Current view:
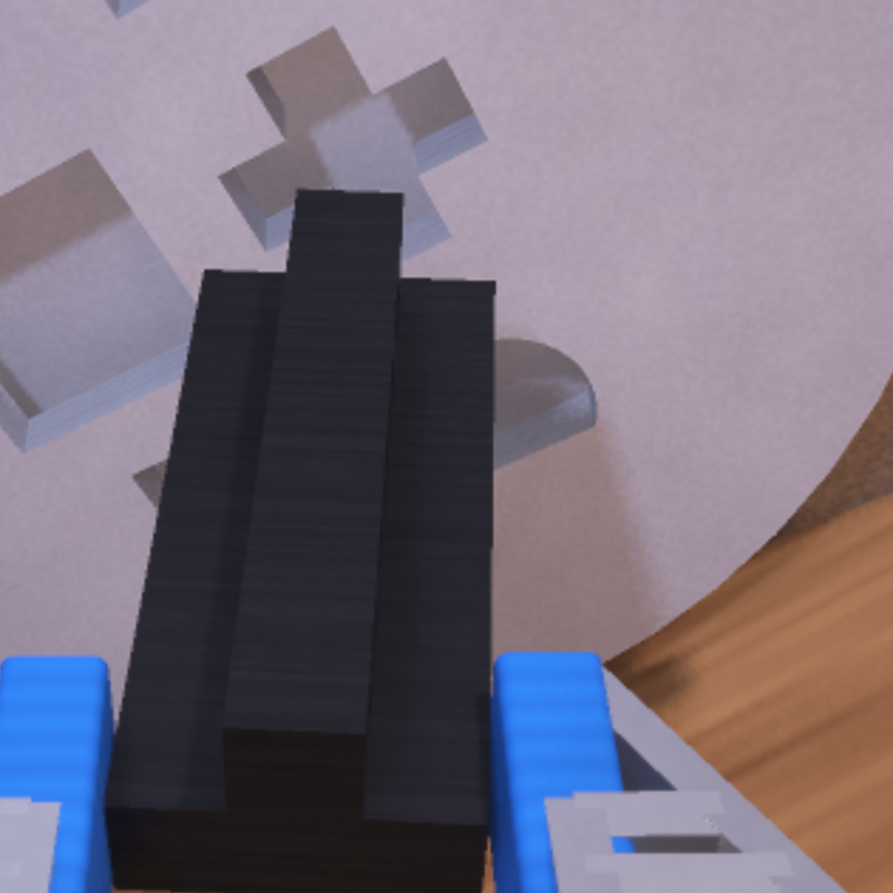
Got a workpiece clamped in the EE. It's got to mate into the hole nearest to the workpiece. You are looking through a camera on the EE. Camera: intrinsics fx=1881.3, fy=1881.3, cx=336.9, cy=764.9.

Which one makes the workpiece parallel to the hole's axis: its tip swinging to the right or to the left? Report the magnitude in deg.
left, 4.8°
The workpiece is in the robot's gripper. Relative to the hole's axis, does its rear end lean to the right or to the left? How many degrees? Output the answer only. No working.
left, 4.8°
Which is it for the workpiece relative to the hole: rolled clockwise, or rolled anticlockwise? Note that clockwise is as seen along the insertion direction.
clockwise
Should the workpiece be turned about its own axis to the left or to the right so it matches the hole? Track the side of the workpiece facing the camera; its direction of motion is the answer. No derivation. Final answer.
left
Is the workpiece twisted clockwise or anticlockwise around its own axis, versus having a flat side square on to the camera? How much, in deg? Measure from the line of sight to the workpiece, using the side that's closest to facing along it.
anticlockwise, 4.1°
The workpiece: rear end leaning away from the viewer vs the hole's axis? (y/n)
yes
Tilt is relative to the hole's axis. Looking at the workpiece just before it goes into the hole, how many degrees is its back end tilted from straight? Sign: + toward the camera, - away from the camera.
-2.7°
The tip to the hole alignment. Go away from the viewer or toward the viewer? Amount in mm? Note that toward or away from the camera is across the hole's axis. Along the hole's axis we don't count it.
away, 4.0 mm
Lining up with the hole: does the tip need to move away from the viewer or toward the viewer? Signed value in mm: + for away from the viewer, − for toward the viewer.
4.0
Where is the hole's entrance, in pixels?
(352, 158)
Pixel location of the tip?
(348, 318)
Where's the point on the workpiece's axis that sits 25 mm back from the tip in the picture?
(328, 525)
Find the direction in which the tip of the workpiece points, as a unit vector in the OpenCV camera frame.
[0.06, -0.75, 0.66]
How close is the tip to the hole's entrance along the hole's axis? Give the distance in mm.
33.7 mm
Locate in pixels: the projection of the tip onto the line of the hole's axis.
(362, 360)
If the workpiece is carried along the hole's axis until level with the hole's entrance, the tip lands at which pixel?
(340, 118)
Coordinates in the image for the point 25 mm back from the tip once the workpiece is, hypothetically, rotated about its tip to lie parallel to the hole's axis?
(357, 512)
